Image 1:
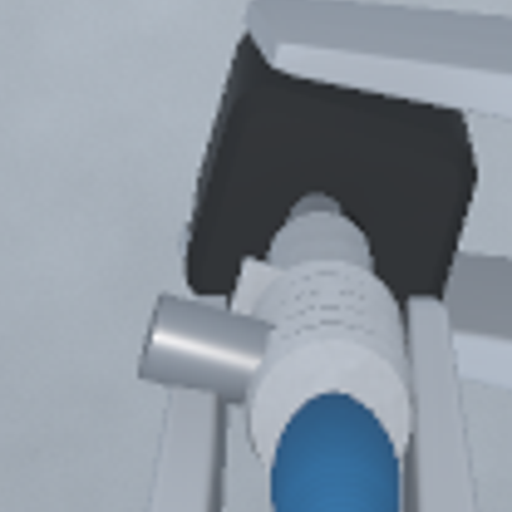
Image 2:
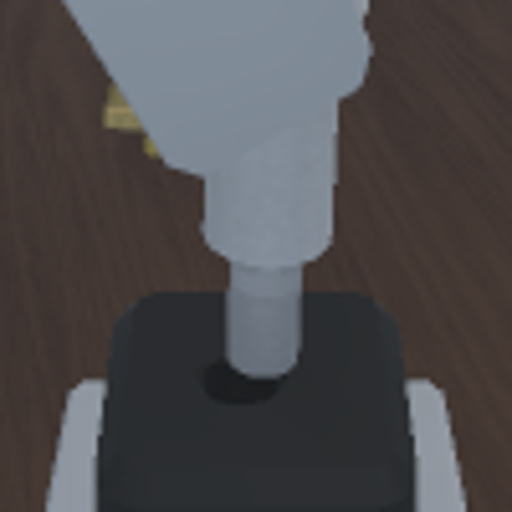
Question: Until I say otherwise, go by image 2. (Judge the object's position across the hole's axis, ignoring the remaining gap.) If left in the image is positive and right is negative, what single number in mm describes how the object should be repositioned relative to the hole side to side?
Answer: +1.2 mm
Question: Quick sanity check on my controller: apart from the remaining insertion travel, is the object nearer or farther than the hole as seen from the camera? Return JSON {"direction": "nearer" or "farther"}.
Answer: {"direction": "farther"}
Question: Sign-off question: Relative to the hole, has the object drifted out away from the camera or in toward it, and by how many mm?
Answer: Out away from the camera, 1.5 mm
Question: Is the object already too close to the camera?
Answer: No
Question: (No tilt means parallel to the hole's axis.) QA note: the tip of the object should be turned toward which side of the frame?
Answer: Right
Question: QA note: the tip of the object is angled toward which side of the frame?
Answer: Left
